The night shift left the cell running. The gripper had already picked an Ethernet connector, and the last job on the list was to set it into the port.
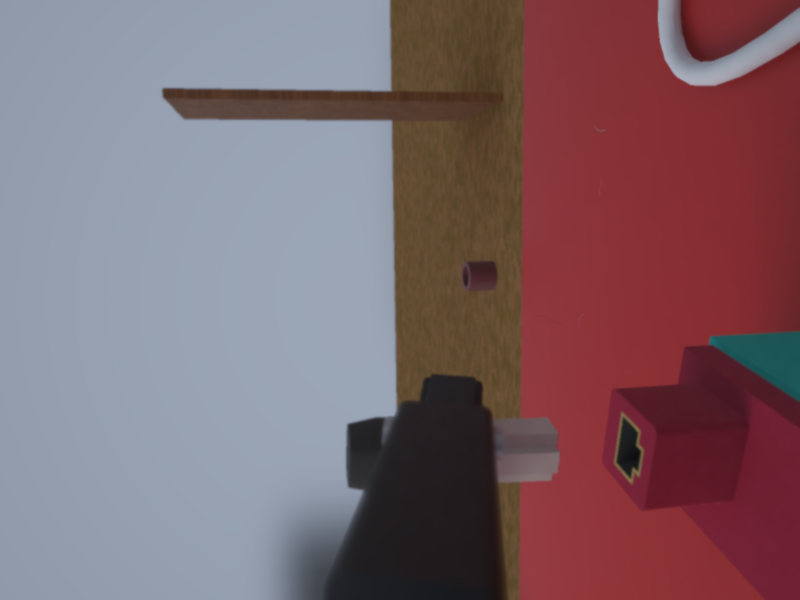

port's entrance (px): x=627, y=447
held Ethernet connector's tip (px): x=550, y=448
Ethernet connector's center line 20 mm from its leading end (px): x=460, y=451
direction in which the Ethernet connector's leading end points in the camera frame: [0.99, 0.00, 0.15]
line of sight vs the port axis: 63 degrees
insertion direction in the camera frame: [0.98, -0.04, 0.17]
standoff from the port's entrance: 18 mm
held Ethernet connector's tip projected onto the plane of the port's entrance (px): x=626, y=442
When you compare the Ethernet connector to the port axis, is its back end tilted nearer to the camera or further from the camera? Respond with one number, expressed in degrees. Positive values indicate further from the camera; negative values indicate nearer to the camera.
1
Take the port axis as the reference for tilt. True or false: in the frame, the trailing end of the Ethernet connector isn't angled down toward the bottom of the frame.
True
